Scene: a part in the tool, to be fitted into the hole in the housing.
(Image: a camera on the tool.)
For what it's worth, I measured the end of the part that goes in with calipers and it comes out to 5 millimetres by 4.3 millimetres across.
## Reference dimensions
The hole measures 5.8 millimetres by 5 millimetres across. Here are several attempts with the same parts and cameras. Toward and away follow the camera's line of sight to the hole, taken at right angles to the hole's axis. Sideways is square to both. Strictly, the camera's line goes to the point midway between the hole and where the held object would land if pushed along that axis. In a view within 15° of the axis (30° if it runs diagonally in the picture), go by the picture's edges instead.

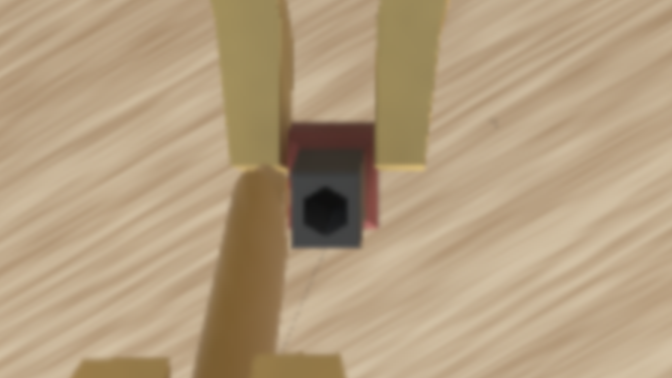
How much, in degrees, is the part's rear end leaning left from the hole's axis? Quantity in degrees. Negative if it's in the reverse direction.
-2

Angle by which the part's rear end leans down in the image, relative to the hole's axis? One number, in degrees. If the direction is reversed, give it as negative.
7

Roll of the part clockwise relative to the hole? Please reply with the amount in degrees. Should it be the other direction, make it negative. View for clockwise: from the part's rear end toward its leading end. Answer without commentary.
-5

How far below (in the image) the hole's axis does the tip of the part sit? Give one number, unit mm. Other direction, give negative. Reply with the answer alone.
-7

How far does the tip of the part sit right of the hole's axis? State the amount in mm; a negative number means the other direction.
-5

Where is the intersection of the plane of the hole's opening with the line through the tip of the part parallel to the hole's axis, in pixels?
(283, 144)

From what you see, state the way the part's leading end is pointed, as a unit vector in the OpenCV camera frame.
[-0.05, -0.16, 0.99]

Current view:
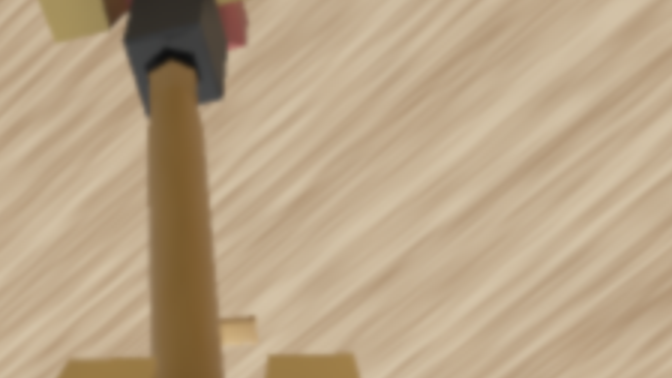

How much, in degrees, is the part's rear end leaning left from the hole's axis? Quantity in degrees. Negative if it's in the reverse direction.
-5

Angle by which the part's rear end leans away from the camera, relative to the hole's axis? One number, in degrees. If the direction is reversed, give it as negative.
1

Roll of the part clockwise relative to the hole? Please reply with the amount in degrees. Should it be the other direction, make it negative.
13

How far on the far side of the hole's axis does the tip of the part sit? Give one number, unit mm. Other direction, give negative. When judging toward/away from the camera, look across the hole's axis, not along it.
0

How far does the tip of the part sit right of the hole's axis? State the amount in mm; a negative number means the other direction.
0

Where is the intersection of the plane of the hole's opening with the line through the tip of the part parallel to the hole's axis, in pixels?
(174, 71)

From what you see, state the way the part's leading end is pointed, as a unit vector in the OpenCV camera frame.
[-0.17, -0.34, 0.92]

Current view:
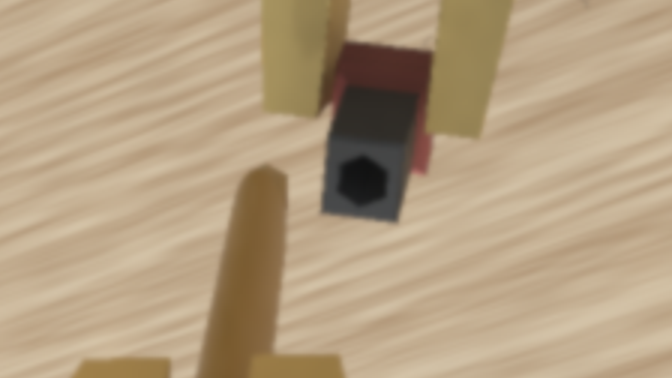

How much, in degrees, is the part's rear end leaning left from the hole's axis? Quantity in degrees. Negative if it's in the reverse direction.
-5

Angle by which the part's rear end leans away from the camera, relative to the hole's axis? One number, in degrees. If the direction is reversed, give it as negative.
-8

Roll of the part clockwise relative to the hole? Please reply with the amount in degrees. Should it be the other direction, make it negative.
-6

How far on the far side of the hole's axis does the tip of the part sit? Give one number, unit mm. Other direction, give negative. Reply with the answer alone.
4

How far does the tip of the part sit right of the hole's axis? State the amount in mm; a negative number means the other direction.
-8

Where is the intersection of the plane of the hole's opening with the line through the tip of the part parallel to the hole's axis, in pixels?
(268, 182)

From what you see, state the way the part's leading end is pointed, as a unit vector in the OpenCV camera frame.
[-0.05, -0.16, 0.99]

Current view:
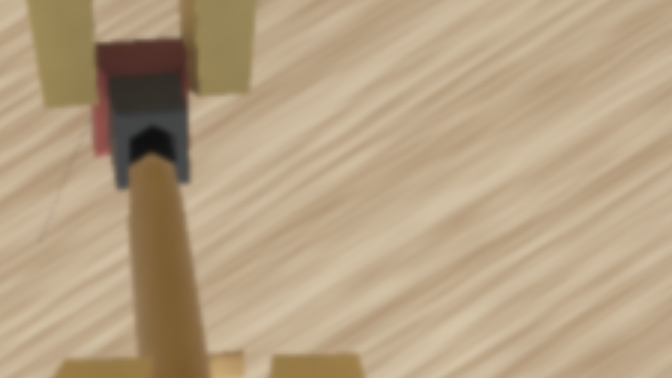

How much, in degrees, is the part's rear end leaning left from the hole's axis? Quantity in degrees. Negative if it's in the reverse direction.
2

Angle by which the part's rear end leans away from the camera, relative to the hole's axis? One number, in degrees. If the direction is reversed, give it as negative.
-1

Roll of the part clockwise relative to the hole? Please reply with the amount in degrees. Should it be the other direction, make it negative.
0

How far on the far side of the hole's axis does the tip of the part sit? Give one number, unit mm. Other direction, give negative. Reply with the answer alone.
-3

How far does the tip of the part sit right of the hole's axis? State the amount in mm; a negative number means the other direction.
-1

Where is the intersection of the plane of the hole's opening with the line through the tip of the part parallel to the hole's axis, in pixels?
(139, 126)

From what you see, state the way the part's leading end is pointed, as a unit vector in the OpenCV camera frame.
[-0.21, -0.18, 0.96]

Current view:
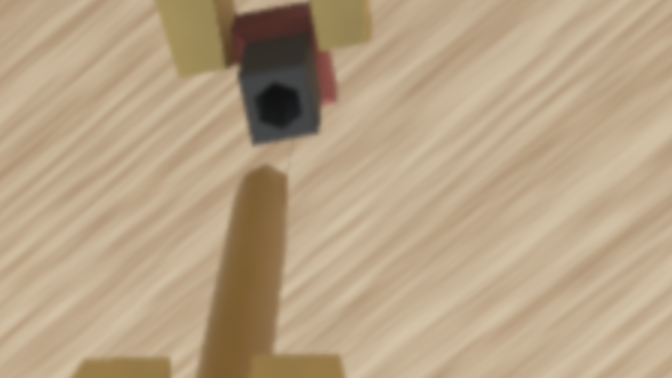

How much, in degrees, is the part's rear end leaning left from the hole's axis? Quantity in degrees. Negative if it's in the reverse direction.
0

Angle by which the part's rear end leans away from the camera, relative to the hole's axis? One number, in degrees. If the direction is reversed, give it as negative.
-1

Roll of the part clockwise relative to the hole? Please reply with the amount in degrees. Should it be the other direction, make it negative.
10

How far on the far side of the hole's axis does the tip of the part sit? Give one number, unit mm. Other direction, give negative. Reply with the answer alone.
0

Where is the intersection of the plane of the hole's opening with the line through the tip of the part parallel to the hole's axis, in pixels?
(278, 103)

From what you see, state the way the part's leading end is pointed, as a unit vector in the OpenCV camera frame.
[-0.05, -0.16, 0.99]

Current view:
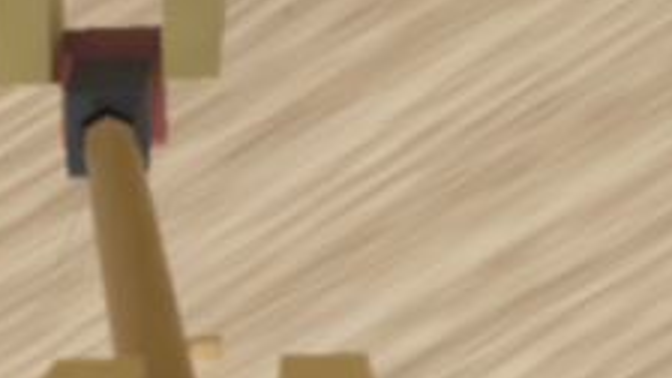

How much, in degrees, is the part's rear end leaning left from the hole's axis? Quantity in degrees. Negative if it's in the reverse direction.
-8

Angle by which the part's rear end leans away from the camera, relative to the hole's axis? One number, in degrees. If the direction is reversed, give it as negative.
6

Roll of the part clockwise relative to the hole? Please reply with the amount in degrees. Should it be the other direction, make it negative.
0

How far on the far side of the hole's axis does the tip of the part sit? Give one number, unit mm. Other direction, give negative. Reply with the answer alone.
0

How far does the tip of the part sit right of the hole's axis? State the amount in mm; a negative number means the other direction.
0

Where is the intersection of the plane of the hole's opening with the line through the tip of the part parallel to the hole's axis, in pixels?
(108, 135)

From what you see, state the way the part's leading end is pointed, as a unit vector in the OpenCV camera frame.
[-0.26, -0.25, 0.93]

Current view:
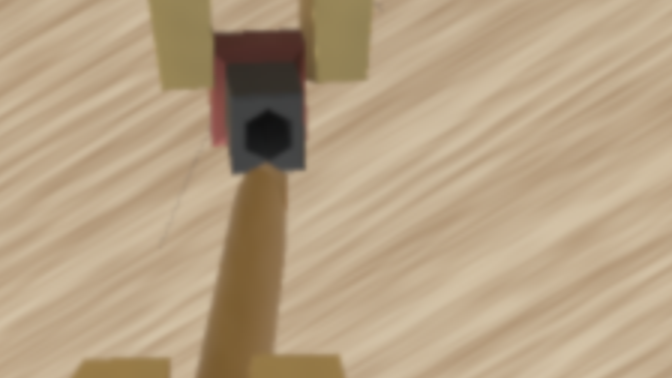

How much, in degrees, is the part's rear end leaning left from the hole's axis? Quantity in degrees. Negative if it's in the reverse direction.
7

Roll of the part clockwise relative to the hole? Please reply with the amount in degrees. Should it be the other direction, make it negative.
0

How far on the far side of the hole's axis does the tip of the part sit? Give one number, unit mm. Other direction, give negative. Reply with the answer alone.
1

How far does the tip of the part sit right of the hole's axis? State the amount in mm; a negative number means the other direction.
-1

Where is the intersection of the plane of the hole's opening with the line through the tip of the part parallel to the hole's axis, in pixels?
(258, 148)

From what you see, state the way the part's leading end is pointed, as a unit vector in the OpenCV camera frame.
[-0.05, -0.16, 0.99]

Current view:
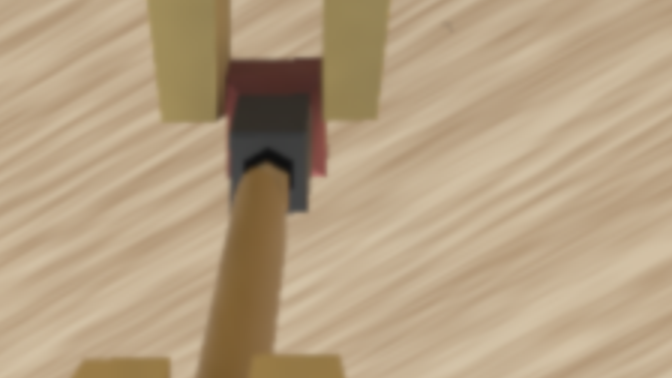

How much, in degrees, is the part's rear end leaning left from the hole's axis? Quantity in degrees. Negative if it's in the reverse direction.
0

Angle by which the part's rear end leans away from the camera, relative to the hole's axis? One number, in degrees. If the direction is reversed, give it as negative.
0

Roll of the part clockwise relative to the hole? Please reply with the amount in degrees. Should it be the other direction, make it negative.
0

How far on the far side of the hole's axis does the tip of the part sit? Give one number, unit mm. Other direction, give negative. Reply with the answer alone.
0

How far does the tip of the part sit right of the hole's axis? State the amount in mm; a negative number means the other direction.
0

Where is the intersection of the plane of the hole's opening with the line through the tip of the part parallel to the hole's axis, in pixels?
(268, 174)

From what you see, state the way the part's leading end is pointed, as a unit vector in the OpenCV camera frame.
[-0.05, -0.16, 0.99]
